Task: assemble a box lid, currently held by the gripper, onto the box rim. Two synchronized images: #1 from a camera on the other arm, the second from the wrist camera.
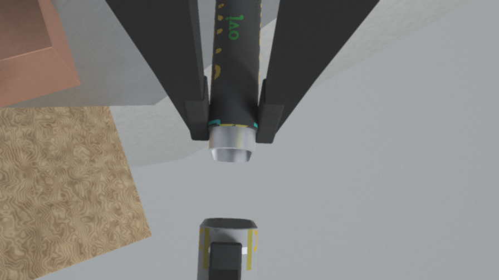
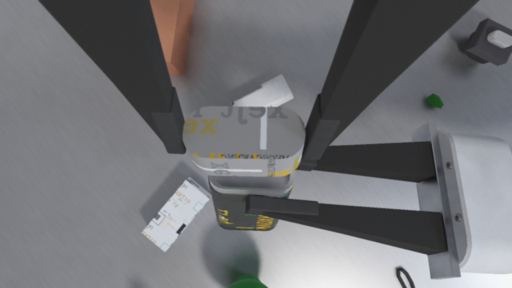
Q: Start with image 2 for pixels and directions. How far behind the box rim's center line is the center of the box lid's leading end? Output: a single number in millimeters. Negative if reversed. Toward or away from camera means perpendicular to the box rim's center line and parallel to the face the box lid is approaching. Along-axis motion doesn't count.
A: 0

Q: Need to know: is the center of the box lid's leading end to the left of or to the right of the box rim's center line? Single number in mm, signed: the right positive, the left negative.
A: -4

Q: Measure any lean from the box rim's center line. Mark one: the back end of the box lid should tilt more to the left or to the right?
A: right

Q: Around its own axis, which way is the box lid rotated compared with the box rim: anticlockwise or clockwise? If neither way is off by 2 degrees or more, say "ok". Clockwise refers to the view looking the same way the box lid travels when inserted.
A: ok
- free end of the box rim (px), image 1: (231, 156)
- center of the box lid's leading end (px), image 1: (229, 222)
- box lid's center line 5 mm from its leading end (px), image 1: (228, 233)
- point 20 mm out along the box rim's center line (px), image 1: (229, 197)
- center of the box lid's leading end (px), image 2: (246, 152)
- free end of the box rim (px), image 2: (252, 172)
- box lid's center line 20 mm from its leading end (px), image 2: (244, 136)
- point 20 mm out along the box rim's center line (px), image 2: (253, 160)
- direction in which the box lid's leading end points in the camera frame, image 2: [0.03, 0.39, 0.92]
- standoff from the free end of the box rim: 32 mm
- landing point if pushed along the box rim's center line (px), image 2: (245, 172)
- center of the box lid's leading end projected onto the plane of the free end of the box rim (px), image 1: (231, 157)

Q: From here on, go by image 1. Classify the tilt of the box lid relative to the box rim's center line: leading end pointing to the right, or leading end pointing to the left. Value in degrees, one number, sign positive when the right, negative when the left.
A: 0
